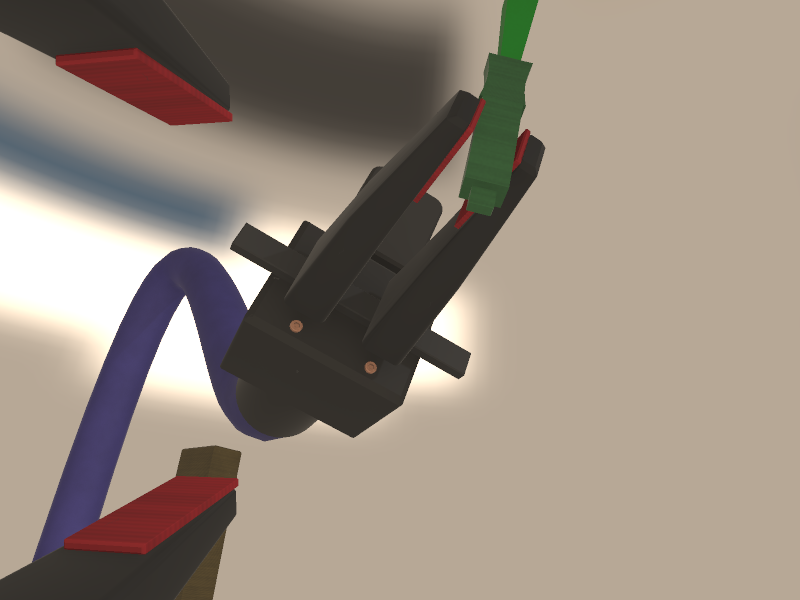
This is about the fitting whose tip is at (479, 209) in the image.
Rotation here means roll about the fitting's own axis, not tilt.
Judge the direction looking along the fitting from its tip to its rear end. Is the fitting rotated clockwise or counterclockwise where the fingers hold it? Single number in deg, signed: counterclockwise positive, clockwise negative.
17

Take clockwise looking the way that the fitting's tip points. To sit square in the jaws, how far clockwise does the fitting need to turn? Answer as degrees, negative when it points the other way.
-17

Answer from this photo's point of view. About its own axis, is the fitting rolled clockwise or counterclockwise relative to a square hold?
Counterclockwise
